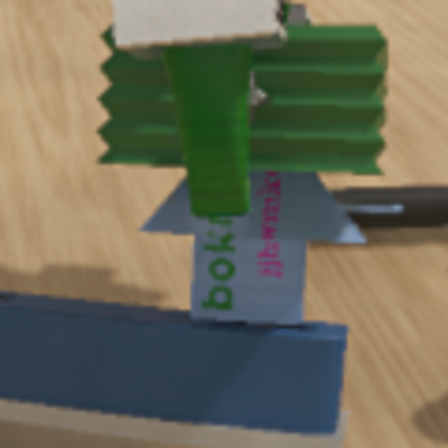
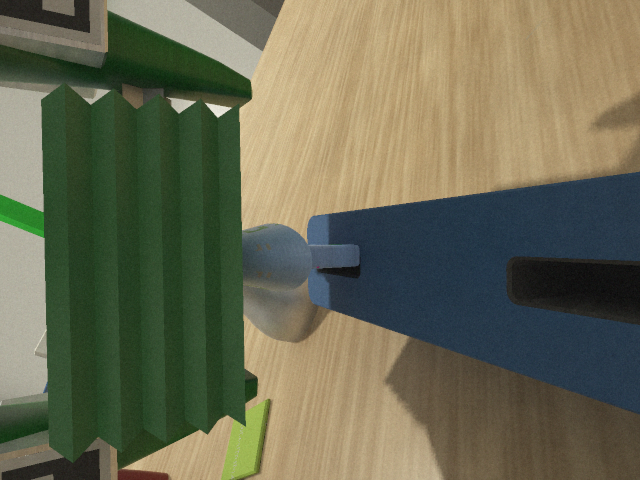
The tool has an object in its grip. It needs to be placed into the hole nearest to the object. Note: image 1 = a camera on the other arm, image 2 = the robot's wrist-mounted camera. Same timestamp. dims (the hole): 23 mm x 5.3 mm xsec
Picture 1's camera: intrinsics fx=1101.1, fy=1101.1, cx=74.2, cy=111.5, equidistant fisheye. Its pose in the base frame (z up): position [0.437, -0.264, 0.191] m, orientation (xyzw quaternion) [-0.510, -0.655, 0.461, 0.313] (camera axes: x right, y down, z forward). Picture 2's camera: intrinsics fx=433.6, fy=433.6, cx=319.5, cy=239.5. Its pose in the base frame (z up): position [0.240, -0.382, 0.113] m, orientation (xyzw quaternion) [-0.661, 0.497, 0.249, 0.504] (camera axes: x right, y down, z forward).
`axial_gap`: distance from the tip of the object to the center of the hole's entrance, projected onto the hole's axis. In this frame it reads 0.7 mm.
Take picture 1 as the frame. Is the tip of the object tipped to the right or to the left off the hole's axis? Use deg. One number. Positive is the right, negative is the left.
1.6
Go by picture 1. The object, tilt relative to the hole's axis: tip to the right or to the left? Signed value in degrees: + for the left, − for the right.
-1.6
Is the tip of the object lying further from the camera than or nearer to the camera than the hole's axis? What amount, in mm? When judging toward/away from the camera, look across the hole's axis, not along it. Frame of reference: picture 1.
1.8 mm nearer
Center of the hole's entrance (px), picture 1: (256, 323)
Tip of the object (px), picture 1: (246, 320)
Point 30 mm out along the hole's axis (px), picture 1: (267, 173)
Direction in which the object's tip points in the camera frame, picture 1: [-0.04, 1.00, -0.05]
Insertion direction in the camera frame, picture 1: [-0.07, 1.00, -0.04]
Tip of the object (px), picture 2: (336, 254)
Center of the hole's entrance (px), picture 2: (335, 262)
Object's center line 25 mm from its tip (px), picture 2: (231, 258)
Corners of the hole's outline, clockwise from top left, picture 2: (316, 250), (359, 252), (359, 276), (316, 270)
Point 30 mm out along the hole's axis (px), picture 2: (208, 267)
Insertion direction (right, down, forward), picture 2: [0.91, -0.02, 0.41]
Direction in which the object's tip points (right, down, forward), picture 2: [0.90, -0.02, 0.43]
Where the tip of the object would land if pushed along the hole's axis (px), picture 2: (339, 254)
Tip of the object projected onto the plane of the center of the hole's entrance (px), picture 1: (246, 324)
